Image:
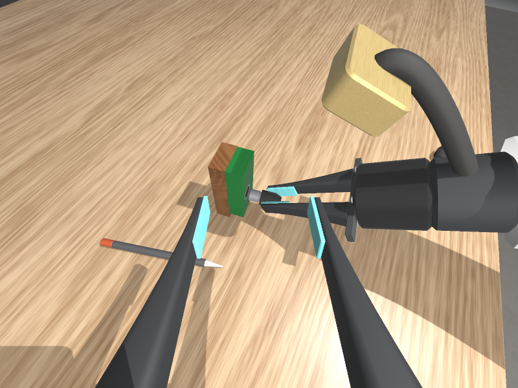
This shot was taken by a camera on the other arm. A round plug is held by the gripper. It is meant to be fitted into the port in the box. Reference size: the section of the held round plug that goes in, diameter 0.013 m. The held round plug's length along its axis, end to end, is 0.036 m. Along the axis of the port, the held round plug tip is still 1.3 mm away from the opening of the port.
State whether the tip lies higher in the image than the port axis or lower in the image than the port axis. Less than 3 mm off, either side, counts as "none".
none
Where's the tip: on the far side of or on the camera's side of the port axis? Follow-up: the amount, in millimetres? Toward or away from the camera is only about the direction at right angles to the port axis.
Can't tell exactly from this view: somewhere between 10 mm to the camera's side and 16 mm to the far side. I'd look again from closer, or from another side.
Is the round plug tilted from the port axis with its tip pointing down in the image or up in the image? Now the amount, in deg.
2 deg down
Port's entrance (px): (247, 191)
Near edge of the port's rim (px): (246, 191)
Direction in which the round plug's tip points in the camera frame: [-0.97, -0.24, 0.08]
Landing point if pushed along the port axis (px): (247, 193)
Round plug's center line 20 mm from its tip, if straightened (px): (265, 199)
